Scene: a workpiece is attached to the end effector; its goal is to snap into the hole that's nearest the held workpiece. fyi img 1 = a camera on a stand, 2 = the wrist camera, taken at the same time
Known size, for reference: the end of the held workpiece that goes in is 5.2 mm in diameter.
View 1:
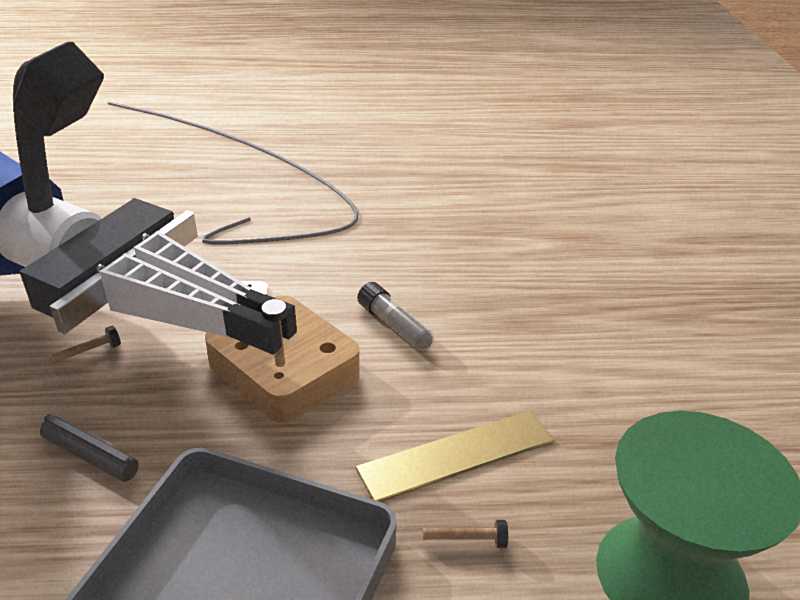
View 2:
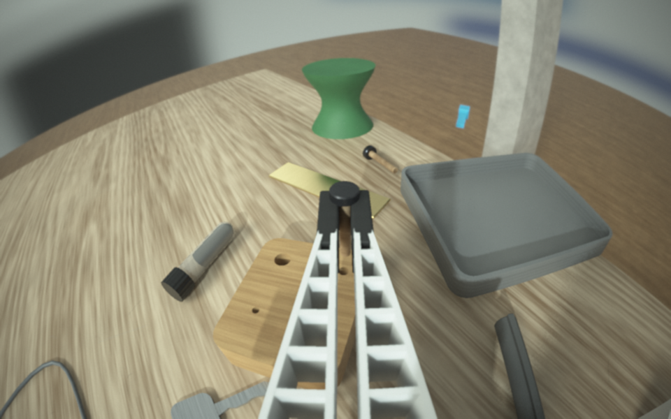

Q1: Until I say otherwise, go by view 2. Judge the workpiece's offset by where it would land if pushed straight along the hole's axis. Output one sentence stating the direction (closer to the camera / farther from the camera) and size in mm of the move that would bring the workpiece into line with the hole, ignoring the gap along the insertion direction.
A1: Move it 3 mm closer to the camera.
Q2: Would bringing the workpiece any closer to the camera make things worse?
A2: No
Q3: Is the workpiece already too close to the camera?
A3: No
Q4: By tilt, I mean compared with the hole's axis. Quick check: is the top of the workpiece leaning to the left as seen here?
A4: No.
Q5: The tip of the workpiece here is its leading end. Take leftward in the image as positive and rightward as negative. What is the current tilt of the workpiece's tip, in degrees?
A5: 2.1°
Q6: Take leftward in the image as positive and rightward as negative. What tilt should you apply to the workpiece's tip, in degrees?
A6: -2.1°
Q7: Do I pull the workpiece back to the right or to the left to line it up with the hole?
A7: left
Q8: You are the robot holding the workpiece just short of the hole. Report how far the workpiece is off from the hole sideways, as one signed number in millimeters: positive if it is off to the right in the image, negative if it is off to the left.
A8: +2 mm
